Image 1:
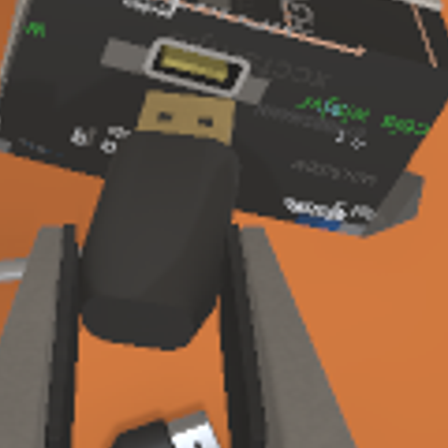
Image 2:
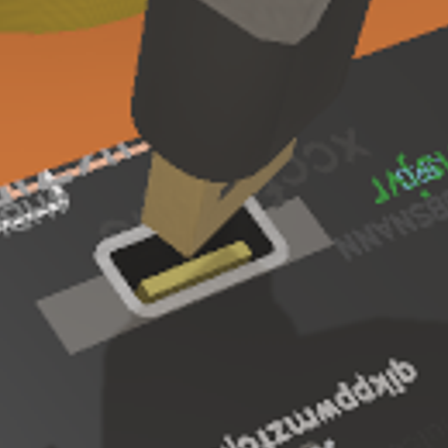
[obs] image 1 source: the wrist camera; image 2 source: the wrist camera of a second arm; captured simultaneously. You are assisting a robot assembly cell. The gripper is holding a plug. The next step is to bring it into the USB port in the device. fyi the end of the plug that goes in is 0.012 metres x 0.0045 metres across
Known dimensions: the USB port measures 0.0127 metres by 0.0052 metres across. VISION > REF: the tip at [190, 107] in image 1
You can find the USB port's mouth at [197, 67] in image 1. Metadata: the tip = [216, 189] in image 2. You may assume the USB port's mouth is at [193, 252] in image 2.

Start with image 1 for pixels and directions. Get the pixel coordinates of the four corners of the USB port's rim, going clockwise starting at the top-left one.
[161, 43], [244, 65], [231, 91], [149, 70]
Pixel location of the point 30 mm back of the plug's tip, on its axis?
[152, 262]
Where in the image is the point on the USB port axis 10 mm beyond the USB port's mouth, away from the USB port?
[198, 113]
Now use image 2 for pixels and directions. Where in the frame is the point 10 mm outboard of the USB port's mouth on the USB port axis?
[229, 173]
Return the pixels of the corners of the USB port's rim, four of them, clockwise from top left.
[105, 253], [241, 200], [278, 251], [142, 307]
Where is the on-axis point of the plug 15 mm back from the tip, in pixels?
[245, 65]
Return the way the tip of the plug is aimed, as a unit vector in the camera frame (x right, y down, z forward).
[-0.16, 0.48, 0.86]
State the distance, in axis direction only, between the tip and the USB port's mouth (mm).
9 mm
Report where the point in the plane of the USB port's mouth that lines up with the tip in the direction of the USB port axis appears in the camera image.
[184, 259]
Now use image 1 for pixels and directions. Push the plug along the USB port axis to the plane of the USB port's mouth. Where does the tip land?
[190, 67]
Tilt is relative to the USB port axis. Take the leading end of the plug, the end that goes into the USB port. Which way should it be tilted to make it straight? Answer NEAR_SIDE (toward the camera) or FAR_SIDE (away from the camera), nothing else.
NEAR_SIDE
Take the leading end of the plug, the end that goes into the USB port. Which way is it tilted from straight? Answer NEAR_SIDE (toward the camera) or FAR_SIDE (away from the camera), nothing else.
FAR_SIDE
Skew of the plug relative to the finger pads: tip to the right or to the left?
right
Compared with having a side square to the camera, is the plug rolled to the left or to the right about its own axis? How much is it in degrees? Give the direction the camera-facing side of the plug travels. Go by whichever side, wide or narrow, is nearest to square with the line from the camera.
left, 8°
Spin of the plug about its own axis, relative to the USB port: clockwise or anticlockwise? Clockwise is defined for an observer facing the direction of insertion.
anticlockwise
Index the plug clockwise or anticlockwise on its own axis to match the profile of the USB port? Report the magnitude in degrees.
clockwise, 18°
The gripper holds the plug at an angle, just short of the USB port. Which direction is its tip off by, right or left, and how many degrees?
Right, 8 degrees
